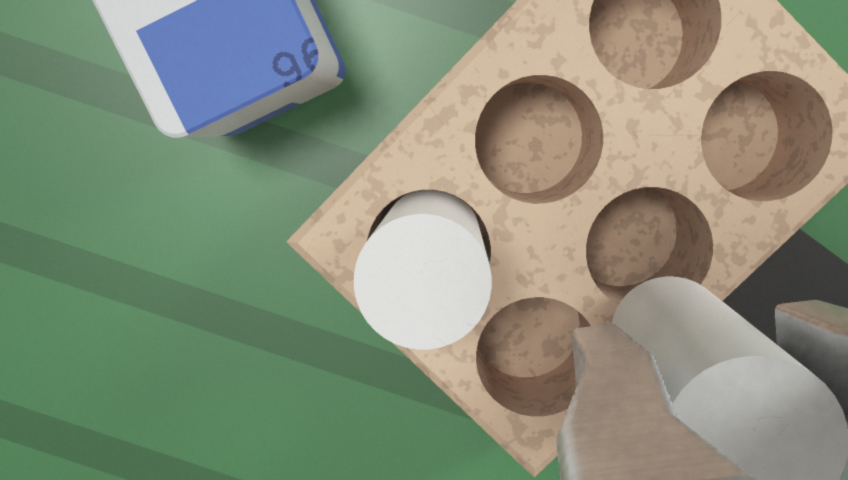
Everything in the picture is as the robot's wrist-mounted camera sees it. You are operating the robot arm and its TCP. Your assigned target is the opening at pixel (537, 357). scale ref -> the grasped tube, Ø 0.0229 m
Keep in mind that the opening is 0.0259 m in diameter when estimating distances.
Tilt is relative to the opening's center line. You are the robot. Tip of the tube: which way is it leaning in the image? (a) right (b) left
a
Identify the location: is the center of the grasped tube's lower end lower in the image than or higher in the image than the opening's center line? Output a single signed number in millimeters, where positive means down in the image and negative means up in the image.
-6.9
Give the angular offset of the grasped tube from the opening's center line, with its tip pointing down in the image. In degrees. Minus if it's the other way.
1
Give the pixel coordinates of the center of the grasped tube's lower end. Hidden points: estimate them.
(667, 331)
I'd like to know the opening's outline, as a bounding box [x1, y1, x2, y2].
[476, 297, 599, 416]
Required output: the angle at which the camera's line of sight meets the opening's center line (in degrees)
17°
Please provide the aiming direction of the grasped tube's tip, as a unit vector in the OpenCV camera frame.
[0.12, -0.13, 0.99]
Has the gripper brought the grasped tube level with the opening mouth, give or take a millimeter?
No
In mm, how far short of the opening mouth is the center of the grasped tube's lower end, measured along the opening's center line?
4.2 mm
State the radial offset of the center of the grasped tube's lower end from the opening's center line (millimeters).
26.5 mm
